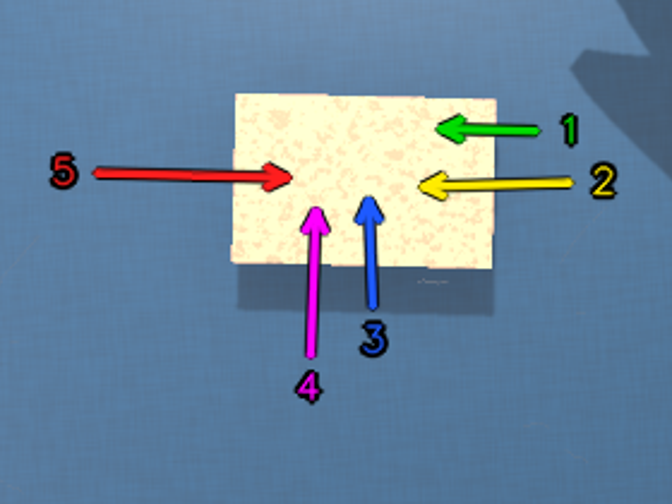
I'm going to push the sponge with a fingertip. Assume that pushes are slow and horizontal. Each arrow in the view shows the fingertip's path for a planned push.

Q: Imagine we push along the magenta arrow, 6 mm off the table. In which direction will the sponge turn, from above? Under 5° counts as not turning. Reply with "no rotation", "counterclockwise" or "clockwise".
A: clockwise
